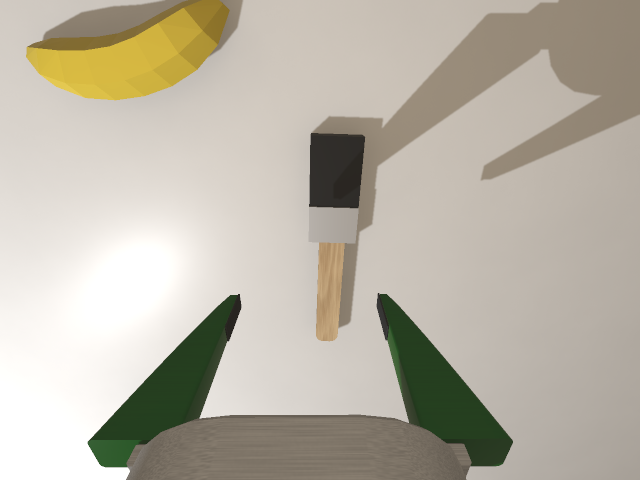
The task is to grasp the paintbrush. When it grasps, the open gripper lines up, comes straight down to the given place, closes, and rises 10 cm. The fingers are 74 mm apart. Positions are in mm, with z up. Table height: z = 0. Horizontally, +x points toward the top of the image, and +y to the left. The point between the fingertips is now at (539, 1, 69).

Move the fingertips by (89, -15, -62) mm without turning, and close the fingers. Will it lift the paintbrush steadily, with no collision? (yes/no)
no

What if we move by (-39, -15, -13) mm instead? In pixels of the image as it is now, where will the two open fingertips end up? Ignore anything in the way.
(276, 337) and (392, 337)

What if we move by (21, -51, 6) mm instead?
(335, 273) and (485, 272)

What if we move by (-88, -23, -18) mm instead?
(292, 382) and (394, 381)

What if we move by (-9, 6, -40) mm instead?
(247, 274) and (357, 274)

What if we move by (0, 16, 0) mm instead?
(211, 300) and (347, 299)

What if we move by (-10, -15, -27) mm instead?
(276, 286) and (391, 286)

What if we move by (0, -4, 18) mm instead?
(239, 324) and (390, 323)

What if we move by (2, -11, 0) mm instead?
(260, 297) and (397, 297)
